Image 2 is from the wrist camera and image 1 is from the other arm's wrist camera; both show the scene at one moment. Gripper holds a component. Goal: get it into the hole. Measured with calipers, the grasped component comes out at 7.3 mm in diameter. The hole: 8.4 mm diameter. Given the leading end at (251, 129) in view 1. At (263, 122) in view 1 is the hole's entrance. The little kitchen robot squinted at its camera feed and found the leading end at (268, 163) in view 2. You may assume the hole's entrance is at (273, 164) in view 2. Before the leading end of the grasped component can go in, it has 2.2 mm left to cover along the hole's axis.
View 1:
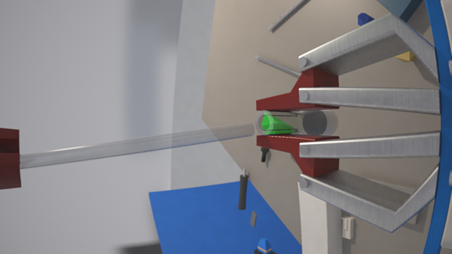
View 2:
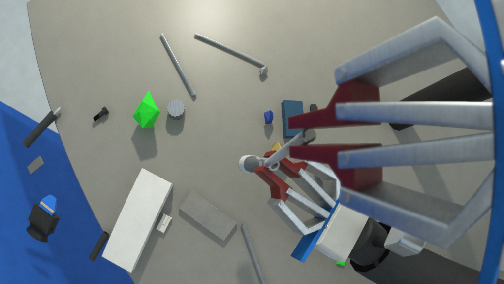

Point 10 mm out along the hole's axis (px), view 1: (250, 122)
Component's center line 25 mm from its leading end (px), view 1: (206, 135)
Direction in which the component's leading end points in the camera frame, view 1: [0.94, -0.13, 0.32]
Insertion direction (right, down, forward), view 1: [0.78, -0.02, 0.62]
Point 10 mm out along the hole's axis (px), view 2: (279, 164)
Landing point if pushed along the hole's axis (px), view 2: (267, 163)
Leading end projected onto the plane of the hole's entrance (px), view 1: (254, 129)

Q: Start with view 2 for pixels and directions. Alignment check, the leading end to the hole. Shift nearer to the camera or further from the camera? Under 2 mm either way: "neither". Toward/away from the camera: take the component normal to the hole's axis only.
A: Further

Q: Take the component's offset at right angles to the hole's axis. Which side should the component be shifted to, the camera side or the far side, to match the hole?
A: The far side, 7.5 mm.

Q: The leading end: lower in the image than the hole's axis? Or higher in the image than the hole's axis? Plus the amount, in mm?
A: 1.4 mm higher

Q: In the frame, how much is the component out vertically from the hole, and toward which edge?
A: 1.4 mm, toward the top edge

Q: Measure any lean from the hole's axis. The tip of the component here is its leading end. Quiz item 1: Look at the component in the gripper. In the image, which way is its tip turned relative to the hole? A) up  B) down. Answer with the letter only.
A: B

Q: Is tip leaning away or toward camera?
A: away

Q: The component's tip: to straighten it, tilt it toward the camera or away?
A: Toward, by 20°.

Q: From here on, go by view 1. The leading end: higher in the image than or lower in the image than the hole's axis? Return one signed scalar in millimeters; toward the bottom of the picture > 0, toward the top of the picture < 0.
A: 3.2

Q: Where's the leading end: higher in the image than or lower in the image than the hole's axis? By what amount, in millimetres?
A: 3.2 mm lower
